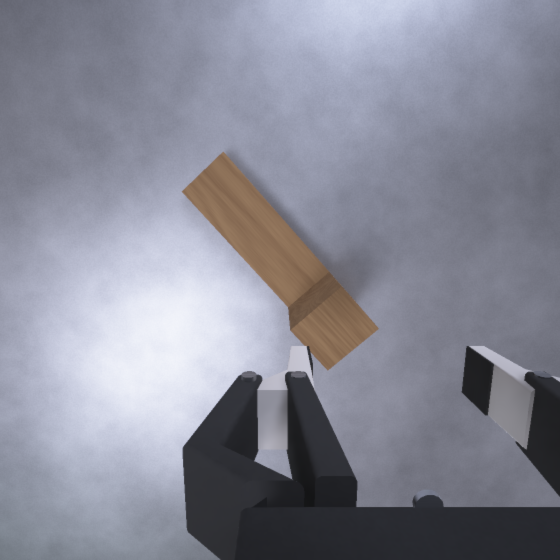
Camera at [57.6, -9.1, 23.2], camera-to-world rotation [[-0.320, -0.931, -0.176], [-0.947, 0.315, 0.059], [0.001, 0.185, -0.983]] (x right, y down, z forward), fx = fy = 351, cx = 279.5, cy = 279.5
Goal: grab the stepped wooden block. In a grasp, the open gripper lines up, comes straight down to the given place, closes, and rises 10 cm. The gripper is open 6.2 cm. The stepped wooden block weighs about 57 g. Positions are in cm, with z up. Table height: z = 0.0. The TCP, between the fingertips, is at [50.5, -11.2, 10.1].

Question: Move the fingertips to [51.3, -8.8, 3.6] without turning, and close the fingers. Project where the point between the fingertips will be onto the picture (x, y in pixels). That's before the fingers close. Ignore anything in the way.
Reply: [308, 320]

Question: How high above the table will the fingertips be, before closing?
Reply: 3.6 cm

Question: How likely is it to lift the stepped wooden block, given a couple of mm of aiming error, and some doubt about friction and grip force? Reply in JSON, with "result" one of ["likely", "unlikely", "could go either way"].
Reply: {"result": "unlikely"}

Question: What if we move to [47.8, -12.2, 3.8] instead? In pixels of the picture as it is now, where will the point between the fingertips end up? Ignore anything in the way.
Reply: [382, 357]

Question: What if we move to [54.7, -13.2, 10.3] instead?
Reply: [408, 253]

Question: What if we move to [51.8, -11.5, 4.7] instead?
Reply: [354, 303]

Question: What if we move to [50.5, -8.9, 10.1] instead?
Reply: [329, 386]
